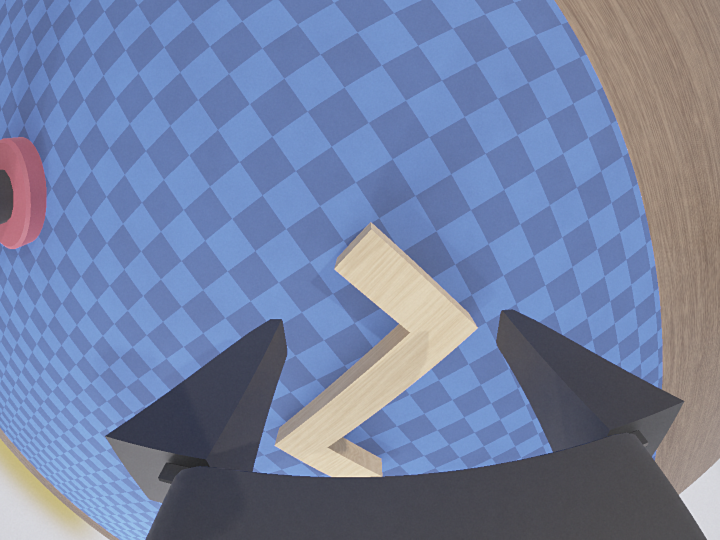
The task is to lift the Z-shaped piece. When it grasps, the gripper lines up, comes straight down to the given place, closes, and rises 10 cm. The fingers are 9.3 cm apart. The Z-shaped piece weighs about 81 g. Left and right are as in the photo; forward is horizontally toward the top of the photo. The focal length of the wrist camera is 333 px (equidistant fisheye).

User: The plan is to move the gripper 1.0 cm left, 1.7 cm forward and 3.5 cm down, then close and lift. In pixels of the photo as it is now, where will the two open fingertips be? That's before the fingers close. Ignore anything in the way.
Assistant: (277, 271) and (460, 264)

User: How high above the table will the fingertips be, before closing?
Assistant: 1.8 cm

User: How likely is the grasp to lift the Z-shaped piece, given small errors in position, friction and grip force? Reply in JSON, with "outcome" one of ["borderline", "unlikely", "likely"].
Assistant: {"outcome": "borderline"}
